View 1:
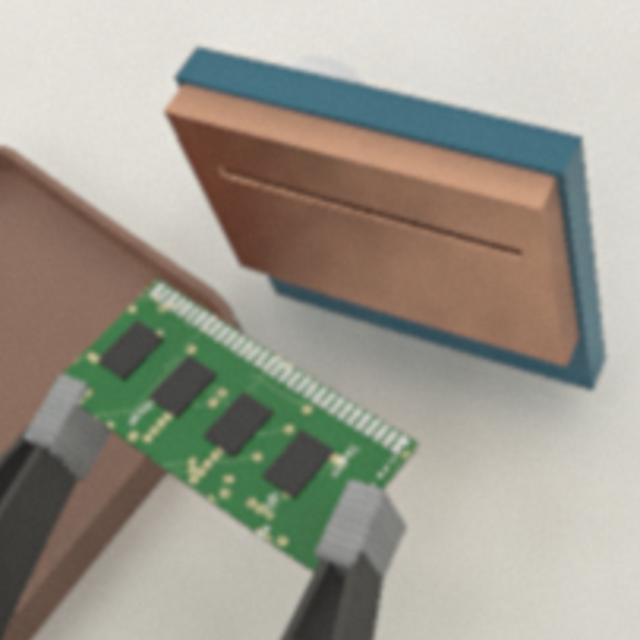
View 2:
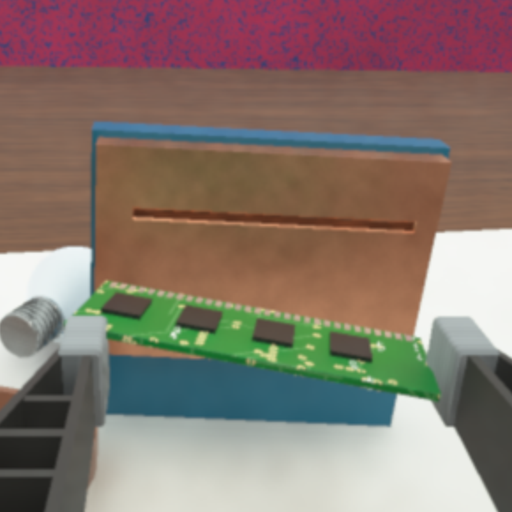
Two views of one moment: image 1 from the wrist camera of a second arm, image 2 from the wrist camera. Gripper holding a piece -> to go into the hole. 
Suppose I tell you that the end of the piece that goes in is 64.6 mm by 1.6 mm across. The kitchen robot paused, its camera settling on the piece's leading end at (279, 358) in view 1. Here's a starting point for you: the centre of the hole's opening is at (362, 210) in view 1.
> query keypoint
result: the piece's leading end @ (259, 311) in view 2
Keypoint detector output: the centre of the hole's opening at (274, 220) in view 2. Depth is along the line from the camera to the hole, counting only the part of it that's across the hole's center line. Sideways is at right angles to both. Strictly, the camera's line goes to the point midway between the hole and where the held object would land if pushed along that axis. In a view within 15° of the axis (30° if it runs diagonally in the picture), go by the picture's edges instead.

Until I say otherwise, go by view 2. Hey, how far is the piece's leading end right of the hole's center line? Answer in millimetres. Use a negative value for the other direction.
-8.9
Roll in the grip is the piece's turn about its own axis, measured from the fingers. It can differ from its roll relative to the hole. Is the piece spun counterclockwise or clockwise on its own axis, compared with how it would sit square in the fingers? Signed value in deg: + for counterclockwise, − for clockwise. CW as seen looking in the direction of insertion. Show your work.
Across its leading end, its midline runs from (111, 285) to (413, 339)
Square in the fingers, that would run from (110, 304) to (417, 319)
So it's rolled about 8° clockwise
=> -8
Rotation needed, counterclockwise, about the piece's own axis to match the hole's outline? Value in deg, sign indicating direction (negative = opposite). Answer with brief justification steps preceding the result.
Across its leading end, its midline runs from (111, 285) to (413, 339)
Matched to the hole, that would run from (111, 295) to (415, 329)
So it's rolled about 4° clockwise
=> 4
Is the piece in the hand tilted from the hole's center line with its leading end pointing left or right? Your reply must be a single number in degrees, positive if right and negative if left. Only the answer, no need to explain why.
7
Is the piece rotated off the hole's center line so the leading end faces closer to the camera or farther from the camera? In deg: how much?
farther, 11°
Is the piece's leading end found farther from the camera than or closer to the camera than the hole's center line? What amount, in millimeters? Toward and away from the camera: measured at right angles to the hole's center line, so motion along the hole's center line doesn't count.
farther, 7.2 mm
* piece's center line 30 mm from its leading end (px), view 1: (173, 474)
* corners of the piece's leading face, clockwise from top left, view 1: (162, 281), (413, 438), (414, 443), (163, 286)
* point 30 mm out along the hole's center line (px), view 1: (288, 341)
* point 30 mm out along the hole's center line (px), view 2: (292, 268)
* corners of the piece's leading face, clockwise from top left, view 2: (112, 281), (414, 336), (412, 343), (111, 288)
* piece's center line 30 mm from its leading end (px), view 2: (246, 361)
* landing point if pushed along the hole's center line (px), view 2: (246, 259)
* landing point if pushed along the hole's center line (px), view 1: (348, 235)
